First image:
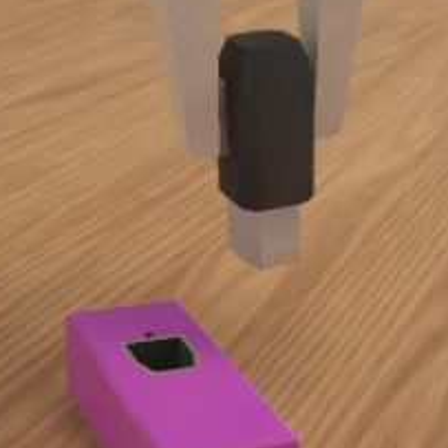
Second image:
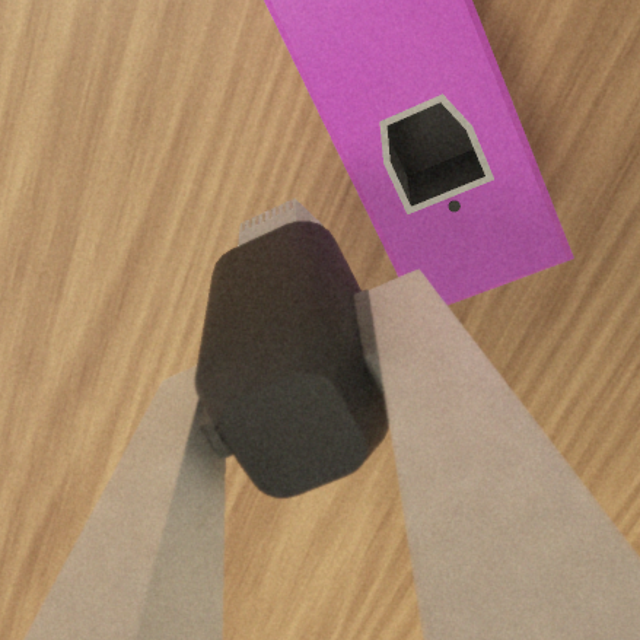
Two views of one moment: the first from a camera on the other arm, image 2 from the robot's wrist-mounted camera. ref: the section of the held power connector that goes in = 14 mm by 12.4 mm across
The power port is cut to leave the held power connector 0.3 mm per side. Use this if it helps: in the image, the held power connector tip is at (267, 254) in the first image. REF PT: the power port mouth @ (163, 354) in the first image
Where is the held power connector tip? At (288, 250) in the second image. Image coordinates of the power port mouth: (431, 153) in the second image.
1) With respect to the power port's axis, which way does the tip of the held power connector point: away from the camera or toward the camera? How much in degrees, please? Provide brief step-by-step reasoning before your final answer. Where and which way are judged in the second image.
Tip at (288, 250)
30 mm back along its center line: (291, 354)
If it were straight, that would be at (269, 364)
The difference has a component of 9.2 px toward the camera
At about 7.39 px/mm, that's 9.2 / 7.39 = 1.2 mm
Its tail end leans asin(1.2 / 30) = 2° that way, so its tip points away from the camera
Answer: 2 degrees away

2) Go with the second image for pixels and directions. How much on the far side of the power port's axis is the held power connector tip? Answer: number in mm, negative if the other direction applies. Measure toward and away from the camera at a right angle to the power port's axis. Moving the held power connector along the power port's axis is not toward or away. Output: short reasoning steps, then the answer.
The second image: tip at (288, 250), power port at (431, 153)
The first image: tip at (267, 254), power port at (163, 354)
Let g be the gap along the axis, d the offset away from the second image's camera, and s the offset to the right in the second image
s ≈ -21.9 mm
In the second image it looks 9.2 mm out along the axis: 0.34 g + 0.92 d + 0.21 s = 9.2
In the first image it looks 22.2 mm out along the axis: 0.89 g + 0.46 d + 0.03 s = 22.2
Solving: g = 22.2 mm, d = 6.8 mm
Answer: 6.8
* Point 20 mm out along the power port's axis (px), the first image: (165, 271)
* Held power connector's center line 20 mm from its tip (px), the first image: (265, 166)
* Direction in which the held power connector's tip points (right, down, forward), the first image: [0.04, 0.85, 0.52]
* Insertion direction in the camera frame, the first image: [-0.05, 0.87, 0.49]
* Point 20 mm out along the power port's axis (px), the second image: (441, 200)
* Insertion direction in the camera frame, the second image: [0.09, -0.43, 0.90]
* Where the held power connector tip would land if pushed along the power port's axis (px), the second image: (298, 193)
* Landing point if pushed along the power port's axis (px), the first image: (261, 346)
